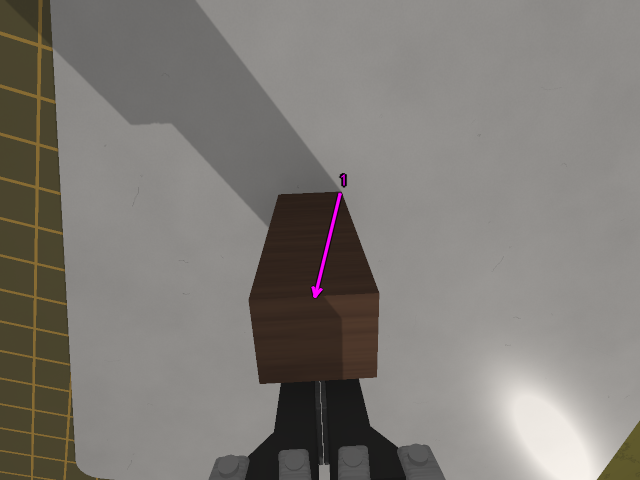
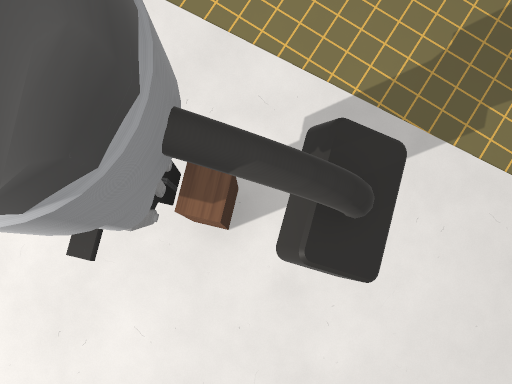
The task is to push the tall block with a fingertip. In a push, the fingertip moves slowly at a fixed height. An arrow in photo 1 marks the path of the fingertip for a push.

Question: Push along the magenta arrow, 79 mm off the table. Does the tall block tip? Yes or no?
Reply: Yes
